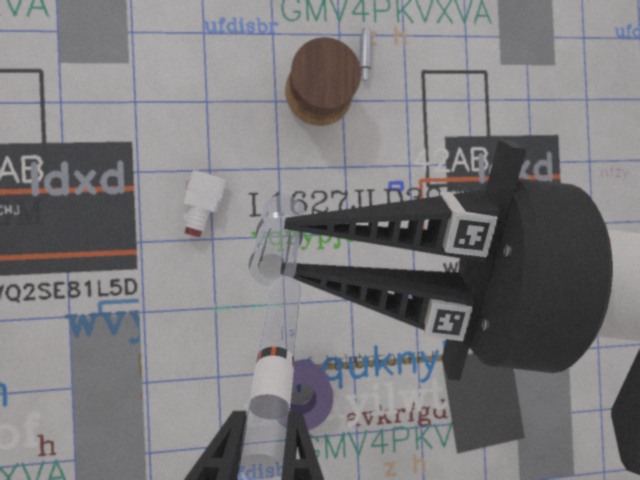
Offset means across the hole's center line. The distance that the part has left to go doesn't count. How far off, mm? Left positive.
-6.3 mm

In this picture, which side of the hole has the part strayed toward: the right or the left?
It has strayed toward the right.

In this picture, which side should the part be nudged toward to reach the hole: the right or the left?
It should be nudged toward the left.

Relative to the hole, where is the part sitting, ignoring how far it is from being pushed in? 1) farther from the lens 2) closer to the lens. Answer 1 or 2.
2

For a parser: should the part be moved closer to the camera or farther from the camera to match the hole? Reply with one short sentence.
It should be moved farther from the camera.

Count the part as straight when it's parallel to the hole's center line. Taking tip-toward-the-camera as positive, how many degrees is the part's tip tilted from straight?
11 degrees

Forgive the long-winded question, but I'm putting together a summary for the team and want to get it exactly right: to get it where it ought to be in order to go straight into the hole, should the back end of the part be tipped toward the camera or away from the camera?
Toward

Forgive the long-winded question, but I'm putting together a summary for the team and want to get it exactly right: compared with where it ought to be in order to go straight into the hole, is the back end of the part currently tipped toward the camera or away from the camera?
Away
